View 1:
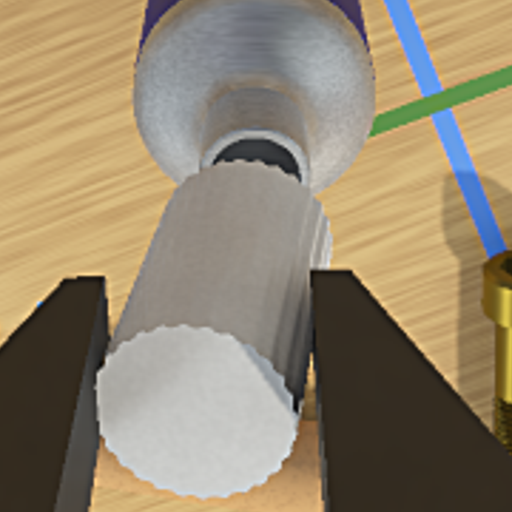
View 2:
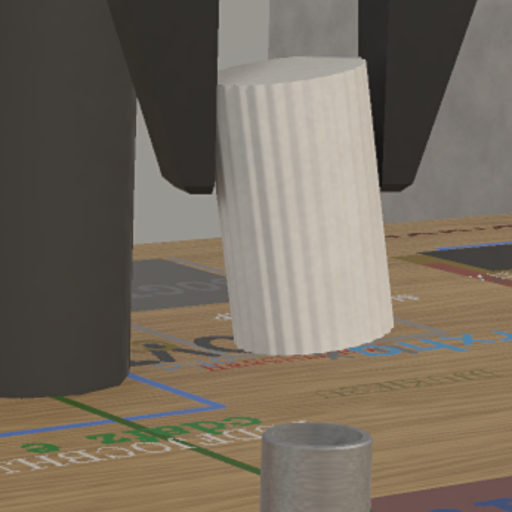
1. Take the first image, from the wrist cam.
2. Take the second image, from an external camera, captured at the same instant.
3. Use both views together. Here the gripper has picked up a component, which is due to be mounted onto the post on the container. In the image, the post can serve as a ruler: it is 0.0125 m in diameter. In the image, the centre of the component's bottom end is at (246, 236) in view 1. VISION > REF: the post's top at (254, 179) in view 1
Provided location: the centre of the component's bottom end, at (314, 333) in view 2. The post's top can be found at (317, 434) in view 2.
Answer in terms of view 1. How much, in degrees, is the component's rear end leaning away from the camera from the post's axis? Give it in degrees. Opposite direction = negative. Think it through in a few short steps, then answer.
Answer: Leading end at (246, 236)
20 mm back along its center line: (213, 348)
If it were straight, that would be at (246, 345)
The difference has a component of 4.3 px further from the camera
At about 9.4 px/mm, that's 4.3 / 9.4 = 0.5 mm
Its rear end leans asin(0.5 / 20) = 1° that way, so its leading end points nearer to the camera
Answer: 1
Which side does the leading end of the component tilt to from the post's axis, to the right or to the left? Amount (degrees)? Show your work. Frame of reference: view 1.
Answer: Leading end at (246, 236)
20 mm back along its center line: (213, 348)
If it were straight, that would be at (246, 345)
The difference has a component of 33.4 px to the left
At about 10.99 px/mm, that's 33.4 / 10.99 = 3.0 mm
Its rear end leans asin(3.0 / 20) = 9° that way, so its leading end points to the right
Answer: 9° right
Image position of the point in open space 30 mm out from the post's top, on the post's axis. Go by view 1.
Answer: (256, 329)
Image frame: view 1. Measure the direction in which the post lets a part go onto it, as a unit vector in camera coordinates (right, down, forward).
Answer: [0.00, -0.35, 0.94]
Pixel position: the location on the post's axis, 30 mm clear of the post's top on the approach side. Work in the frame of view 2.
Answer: (326, 168)
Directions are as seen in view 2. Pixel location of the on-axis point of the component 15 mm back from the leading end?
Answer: (299, 201)
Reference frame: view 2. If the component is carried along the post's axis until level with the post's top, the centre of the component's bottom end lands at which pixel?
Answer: (310, 436)
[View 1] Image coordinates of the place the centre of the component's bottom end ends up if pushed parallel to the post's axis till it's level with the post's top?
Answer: (246, 183)
